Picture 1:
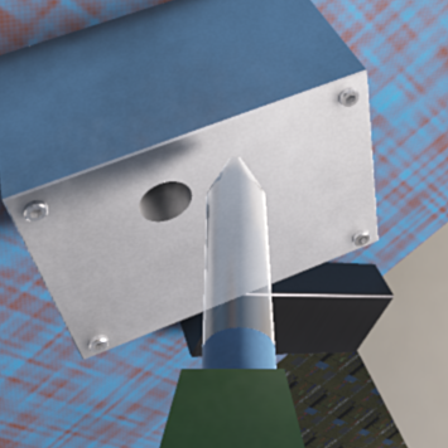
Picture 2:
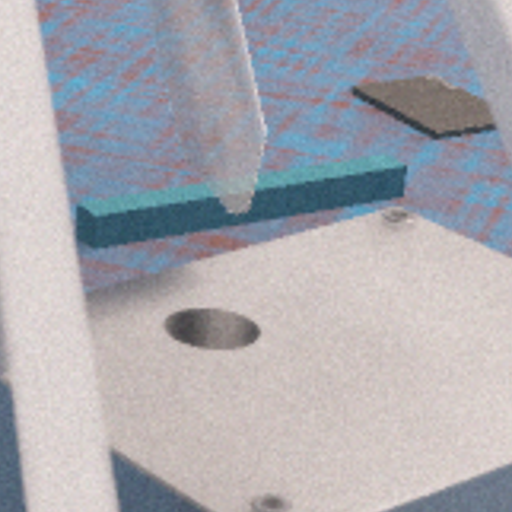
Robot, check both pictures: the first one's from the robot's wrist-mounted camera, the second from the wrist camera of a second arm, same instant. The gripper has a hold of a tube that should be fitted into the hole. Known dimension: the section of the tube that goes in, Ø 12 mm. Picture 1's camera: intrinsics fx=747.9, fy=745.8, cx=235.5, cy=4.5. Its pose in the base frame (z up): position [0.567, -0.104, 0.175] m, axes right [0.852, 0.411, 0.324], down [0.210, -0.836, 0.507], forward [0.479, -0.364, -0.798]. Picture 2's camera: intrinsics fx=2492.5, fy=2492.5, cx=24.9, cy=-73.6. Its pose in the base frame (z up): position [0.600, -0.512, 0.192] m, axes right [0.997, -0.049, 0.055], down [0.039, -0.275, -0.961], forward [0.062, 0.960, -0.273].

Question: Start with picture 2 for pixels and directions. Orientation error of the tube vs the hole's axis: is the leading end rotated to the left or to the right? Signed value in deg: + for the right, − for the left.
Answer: 15.6

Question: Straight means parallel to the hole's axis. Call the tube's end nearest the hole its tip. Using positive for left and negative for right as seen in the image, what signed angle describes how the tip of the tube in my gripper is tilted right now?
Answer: -15.6°

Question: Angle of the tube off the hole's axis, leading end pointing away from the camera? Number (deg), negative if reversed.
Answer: 9.4

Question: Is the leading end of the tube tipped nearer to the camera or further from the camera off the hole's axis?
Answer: further

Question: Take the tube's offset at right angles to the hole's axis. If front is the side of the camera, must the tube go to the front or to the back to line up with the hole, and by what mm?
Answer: To the front, 21.5 mm.
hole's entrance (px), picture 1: [165, 201]
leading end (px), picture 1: [234, 161]
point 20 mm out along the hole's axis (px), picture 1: [189, 269]
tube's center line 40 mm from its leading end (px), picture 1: [238, 322]
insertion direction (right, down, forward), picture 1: [-0.32, -0.51, 0.80]
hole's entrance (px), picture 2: [211, 328]
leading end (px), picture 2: [238, 208]
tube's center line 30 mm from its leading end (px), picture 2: [194, 17]
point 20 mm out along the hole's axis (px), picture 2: [223, 186]
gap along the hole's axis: 8.6 mm
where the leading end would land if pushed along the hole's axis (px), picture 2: [234, 265]
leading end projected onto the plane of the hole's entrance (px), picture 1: [222, 136]

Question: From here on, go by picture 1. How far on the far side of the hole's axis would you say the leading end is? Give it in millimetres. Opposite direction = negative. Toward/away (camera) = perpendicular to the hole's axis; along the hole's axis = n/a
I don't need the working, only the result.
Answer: -12.4
